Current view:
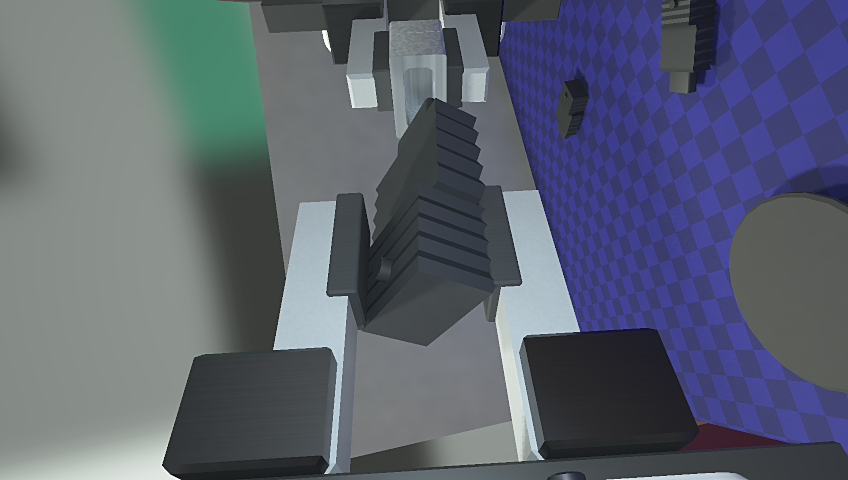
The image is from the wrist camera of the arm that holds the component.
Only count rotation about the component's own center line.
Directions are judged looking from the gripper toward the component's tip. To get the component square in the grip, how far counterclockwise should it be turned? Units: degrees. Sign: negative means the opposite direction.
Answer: +31

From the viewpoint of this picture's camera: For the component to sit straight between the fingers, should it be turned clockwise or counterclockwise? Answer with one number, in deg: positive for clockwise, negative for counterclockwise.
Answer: -31

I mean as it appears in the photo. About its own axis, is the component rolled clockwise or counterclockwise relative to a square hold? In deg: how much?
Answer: clockwise, 31 deg
